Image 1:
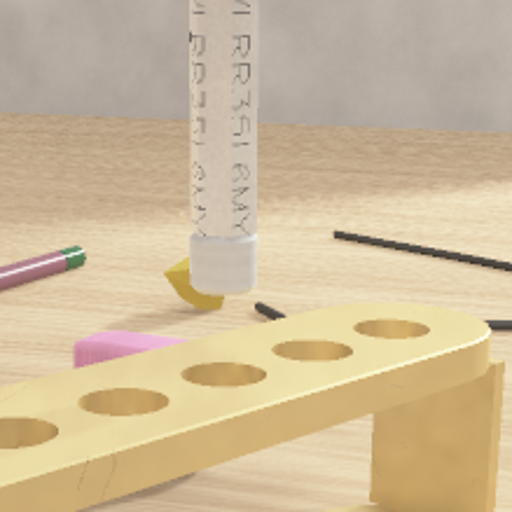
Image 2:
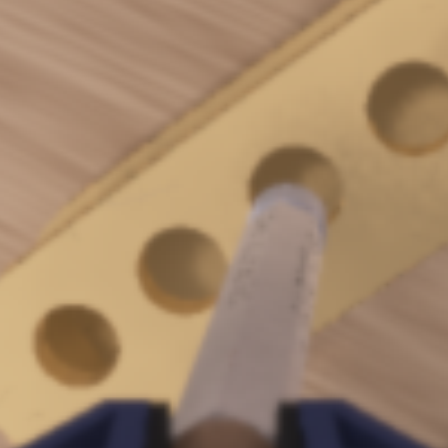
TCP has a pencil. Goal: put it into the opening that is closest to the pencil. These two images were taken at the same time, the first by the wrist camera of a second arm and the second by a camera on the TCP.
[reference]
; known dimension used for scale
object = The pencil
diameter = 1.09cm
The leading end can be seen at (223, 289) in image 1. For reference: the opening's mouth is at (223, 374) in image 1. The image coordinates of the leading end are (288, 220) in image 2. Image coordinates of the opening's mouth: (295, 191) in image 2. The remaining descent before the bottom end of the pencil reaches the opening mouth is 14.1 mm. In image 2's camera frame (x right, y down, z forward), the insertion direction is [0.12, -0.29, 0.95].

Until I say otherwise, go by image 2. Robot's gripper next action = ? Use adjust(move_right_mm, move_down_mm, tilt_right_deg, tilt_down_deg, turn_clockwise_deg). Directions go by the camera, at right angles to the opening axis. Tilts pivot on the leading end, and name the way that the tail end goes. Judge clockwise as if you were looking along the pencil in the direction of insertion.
adjust(0.0, -0.7, 0, 0, 0)
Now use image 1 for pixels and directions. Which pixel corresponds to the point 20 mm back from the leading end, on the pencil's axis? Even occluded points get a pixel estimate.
(223, 165)
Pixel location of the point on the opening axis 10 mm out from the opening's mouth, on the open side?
(223, 315)
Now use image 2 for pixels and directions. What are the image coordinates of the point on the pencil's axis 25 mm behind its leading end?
(275, 274)
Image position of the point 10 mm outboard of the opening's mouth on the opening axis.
(291, 208)
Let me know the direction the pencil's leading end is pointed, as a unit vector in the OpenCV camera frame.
[0.11, -0.29, 0.95]
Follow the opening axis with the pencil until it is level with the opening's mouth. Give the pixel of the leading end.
(295, 196)
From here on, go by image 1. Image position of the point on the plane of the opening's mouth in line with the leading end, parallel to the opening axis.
(223, 373)
